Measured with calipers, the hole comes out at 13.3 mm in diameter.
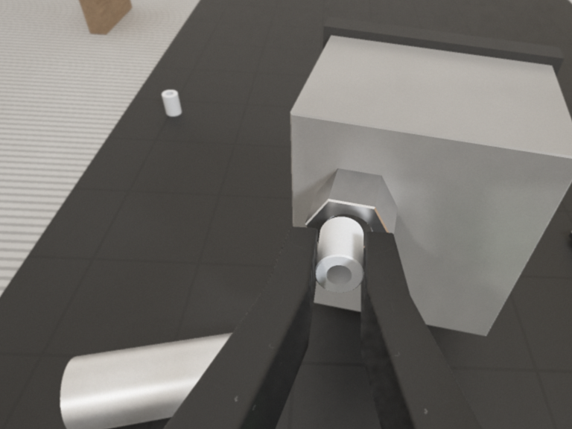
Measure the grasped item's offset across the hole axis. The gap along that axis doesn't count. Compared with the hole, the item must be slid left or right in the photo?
Right
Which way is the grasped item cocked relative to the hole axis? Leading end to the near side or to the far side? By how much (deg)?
13° to the far side
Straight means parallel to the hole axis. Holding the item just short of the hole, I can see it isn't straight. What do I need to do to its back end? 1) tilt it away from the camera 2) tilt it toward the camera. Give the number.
1
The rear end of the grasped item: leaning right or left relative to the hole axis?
right
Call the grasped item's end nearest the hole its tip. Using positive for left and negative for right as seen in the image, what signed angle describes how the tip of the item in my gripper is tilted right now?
6°
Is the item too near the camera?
Yes
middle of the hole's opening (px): (348, 232)
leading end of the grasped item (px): (341, 235)
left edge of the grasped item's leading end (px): (320, 231)
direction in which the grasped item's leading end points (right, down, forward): [0.04, -0.54, 0.84]
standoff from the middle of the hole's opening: 4 mm
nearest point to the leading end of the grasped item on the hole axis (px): (346, 242)
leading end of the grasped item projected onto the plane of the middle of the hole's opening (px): (344, 225)
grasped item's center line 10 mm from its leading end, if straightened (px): (334, 263)
